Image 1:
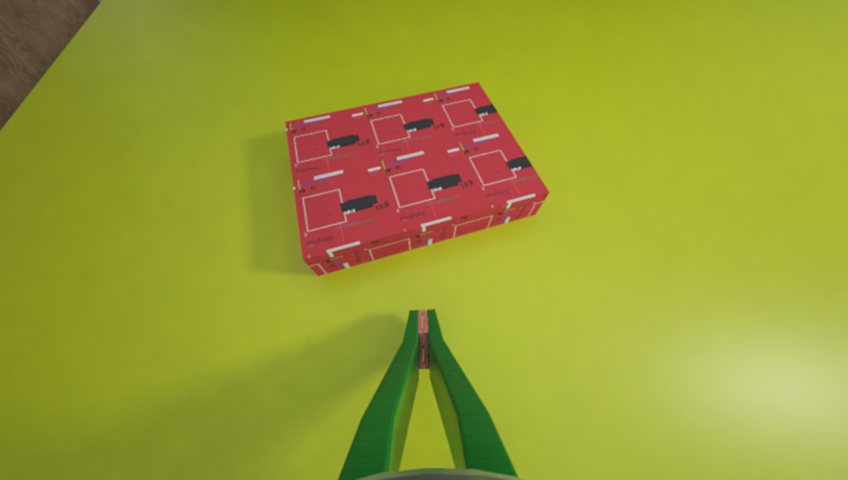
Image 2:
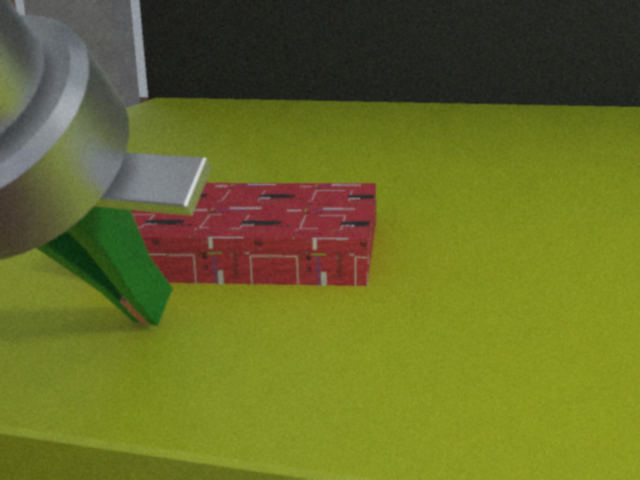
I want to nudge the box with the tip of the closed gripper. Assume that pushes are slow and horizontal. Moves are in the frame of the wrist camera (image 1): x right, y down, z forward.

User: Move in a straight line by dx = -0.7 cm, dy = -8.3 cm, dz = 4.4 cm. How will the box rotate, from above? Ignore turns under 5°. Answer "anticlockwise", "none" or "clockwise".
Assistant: none
